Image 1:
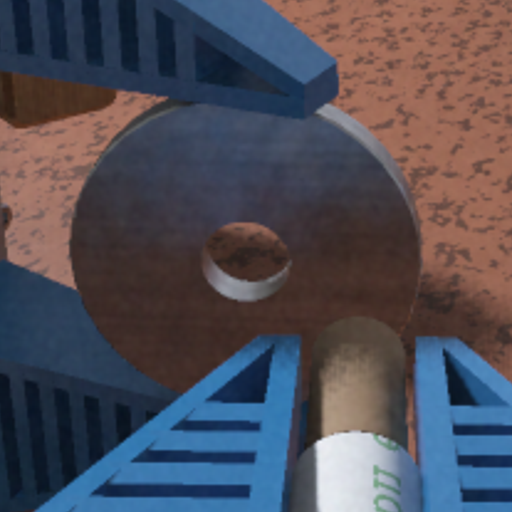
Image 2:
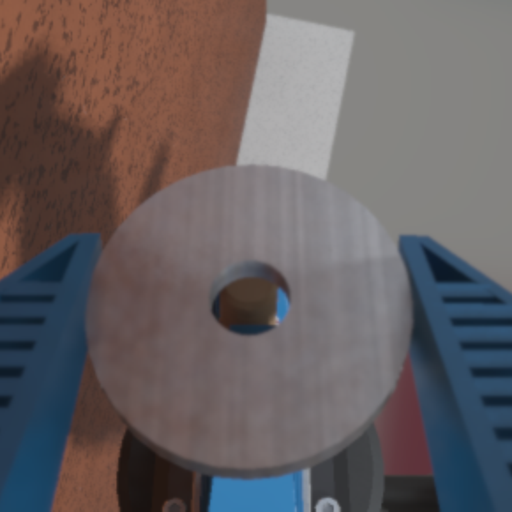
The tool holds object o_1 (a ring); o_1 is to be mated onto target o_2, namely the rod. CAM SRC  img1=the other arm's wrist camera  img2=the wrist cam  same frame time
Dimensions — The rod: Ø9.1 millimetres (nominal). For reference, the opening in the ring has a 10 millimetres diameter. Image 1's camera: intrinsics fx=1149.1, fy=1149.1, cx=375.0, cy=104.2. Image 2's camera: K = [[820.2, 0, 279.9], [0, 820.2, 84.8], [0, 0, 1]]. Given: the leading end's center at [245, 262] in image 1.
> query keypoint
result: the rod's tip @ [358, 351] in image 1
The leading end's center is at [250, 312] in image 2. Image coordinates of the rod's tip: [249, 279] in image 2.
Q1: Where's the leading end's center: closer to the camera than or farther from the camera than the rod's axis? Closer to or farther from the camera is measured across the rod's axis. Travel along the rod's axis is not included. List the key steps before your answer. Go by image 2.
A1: Image 2: leading end at [250, 312], rod at [249, 279]
Image 1: leading end at [245, 262], rod at [358, 351]
Let g be the gap along the axis, d the offset away from image 2's camera, and s the offset to the right in image 2
s ≈ 0.2 mm
In image 2 it looks -4.1 mm out along the axis: 0.45 g + 0.89 d = -4.1
In image 1 it looks 9.6 mm out along the axis: 0.57 g + 0.82 s = 9.6
Solving: g = 16.6 mm, d = -13.0 mm
Final answer: closer
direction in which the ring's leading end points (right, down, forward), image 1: [-0.02, 0.37, -0.93]
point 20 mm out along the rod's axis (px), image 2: [249, 209]
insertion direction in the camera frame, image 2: [-0.03, 0.64, 0.77]
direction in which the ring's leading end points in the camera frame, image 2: [-0.01, 0.66, 0.75]
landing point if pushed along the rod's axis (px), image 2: [249, 362]
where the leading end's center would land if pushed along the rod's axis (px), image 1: [229, 347]
